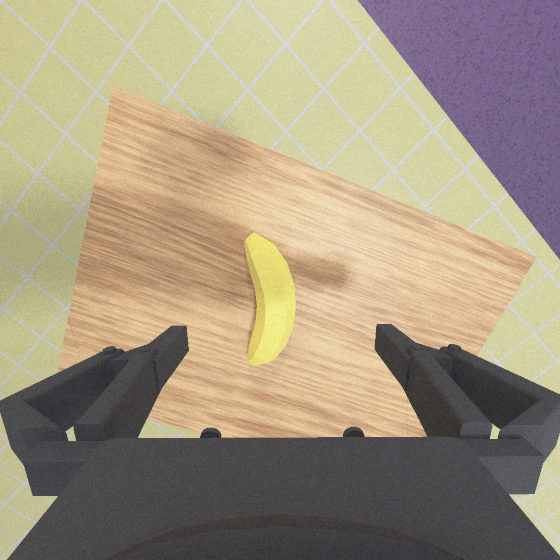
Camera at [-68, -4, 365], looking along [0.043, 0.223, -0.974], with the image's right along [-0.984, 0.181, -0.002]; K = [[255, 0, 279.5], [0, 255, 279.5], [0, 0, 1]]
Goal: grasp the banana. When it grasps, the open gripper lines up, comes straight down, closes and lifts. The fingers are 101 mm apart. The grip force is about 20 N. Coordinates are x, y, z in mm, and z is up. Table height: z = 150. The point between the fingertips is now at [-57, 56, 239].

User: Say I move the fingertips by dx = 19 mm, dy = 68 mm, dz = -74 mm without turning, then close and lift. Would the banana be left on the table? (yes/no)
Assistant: yes
